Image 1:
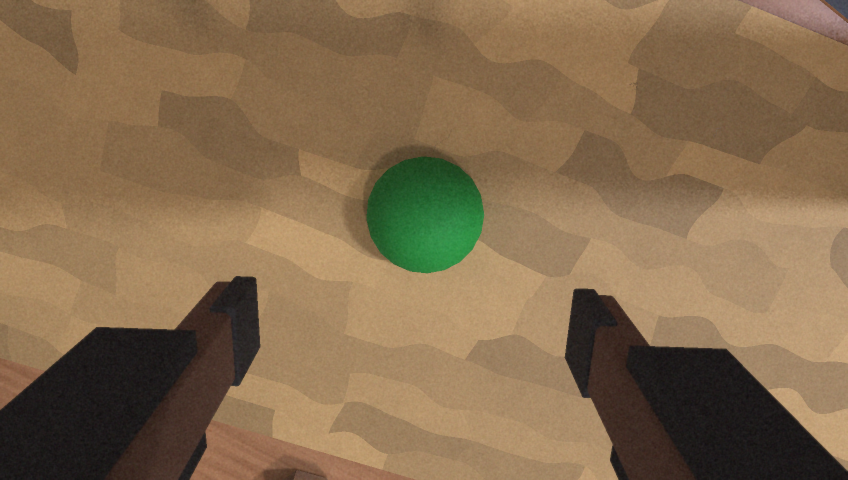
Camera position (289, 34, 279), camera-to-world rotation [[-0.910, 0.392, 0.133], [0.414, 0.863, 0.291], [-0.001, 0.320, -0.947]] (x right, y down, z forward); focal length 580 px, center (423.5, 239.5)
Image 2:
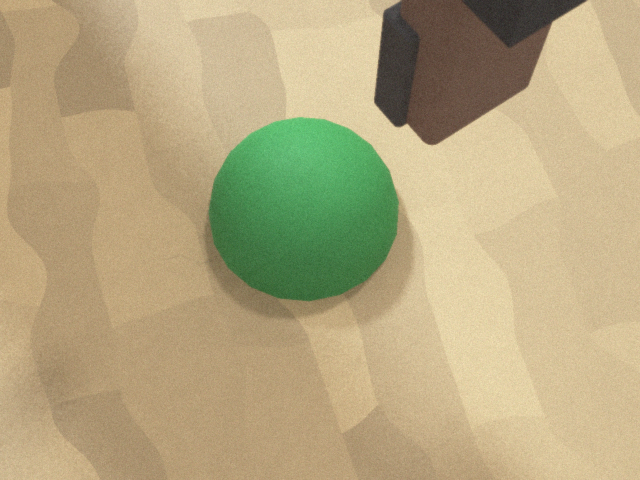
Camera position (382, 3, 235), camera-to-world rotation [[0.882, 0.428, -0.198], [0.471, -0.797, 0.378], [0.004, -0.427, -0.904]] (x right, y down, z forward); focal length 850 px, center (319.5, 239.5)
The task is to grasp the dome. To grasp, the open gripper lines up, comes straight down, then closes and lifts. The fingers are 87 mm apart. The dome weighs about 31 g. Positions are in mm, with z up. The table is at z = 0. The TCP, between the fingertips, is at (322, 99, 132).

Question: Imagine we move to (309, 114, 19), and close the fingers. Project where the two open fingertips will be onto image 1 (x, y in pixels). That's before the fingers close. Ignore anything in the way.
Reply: (364, 223) and (549, 230)

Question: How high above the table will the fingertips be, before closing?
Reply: 19 mm

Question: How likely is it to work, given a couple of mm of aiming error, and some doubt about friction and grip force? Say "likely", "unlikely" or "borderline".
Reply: unlikely

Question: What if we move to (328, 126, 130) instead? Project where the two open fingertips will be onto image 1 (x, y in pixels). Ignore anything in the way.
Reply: (287, 391) and (577, 401)

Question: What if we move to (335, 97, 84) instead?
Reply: (259, 263) and (501, 272)

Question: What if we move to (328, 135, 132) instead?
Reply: (301, 420) and (590, 430)
